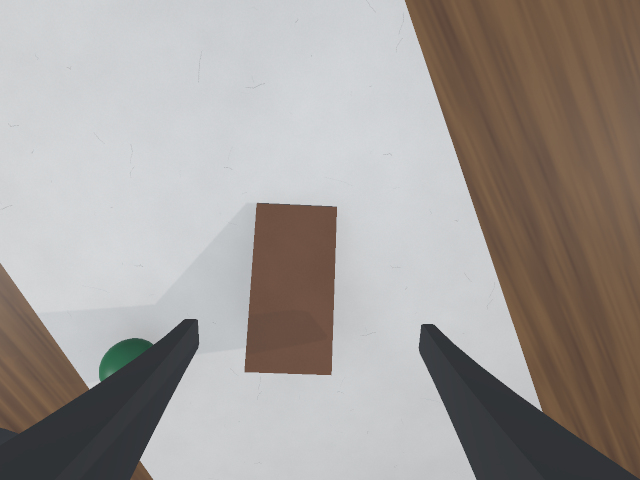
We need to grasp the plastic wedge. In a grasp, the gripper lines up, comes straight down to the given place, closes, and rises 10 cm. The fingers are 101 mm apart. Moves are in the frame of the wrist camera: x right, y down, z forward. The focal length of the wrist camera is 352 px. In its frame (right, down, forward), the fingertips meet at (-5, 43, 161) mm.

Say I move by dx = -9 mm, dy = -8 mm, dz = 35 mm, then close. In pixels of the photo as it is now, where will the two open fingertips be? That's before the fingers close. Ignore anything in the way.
(204, 301) and (386, 305)

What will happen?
It's held firmly, and lifts cleanly.
